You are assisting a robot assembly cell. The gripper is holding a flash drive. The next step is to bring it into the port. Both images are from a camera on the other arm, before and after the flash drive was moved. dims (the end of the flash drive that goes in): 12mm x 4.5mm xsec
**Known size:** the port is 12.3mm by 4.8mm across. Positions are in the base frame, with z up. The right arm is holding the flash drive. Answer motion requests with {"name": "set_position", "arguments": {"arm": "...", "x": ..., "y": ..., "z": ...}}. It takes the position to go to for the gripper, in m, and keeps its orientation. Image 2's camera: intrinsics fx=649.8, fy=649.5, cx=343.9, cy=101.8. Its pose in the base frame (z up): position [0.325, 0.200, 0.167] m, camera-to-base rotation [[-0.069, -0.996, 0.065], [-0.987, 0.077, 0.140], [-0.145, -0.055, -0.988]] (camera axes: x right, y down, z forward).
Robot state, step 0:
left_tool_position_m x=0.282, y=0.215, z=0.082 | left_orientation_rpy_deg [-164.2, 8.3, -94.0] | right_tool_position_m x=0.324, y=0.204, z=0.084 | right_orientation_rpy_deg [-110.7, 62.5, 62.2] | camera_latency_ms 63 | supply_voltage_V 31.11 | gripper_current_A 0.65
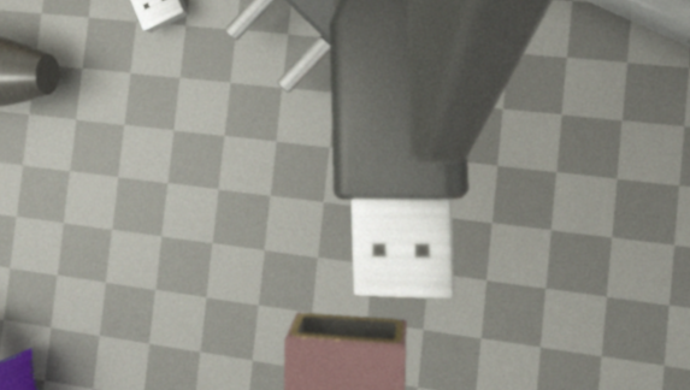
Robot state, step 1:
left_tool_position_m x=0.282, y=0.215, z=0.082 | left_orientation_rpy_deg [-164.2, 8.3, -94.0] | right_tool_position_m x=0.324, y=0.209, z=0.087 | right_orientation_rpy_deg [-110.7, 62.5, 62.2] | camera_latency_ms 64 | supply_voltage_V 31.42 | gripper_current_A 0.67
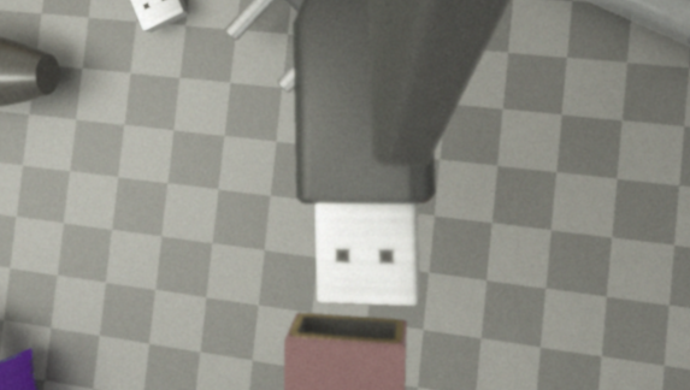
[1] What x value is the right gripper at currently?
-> 0.324
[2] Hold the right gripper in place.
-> {"name": "set_position", "arguments": {"arm": "right", "x": 0.324, "y": 0.209, "z": 0.087}}
